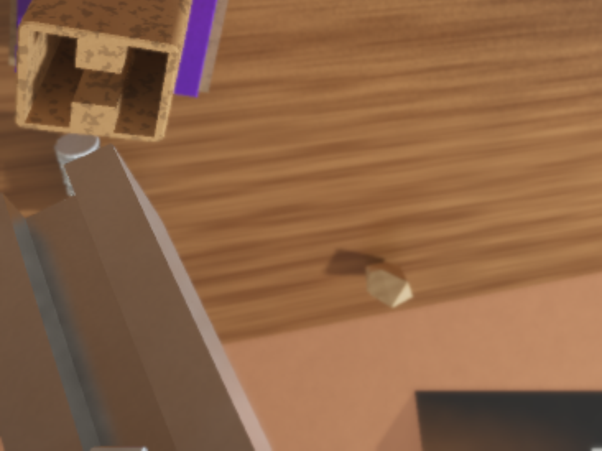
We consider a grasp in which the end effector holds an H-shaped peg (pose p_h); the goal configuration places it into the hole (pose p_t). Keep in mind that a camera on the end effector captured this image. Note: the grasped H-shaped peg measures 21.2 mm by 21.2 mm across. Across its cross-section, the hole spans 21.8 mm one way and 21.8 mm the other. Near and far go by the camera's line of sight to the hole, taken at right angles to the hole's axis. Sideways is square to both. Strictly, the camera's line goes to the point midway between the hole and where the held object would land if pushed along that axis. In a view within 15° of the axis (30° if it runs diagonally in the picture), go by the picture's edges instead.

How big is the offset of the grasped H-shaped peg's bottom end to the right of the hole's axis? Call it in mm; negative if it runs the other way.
1.7
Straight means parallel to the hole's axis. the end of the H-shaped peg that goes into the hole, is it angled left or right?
left
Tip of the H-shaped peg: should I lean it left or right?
Right.
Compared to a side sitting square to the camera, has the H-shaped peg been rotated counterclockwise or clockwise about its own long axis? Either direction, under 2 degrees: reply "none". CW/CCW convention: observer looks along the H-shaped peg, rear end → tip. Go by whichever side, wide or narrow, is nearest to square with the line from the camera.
counterclockwise
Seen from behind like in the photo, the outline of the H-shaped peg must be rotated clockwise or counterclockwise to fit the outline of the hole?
clockwise
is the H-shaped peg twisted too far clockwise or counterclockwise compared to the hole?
counterclockwise
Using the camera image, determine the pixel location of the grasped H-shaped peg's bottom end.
(65, 216)
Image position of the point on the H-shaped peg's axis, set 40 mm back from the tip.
(149, 439)
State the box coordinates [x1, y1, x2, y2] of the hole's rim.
[24, 32, 168, 135]
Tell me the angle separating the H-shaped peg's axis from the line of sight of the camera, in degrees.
47.4 degrees
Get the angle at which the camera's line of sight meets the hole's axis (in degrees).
41.2 degrees
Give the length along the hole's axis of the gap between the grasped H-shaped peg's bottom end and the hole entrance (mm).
31.0 mm
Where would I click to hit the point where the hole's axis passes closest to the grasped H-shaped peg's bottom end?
(52, 216)
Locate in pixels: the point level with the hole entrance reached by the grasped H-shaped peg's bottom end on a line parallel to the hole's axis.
(107, 88)
